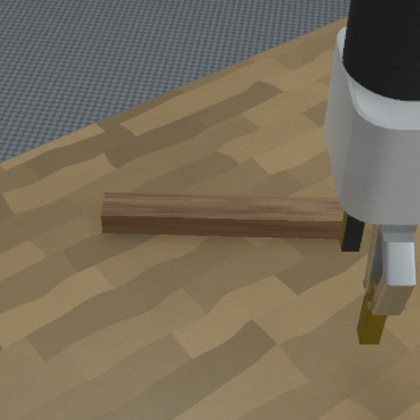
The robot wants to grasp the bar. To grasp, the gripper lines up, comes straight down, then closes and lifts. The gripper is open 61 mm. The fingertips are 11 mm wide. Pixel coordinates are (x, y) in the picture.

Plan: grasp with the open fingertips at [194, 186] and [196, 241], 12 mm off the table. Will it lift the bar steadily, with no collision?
Yes.
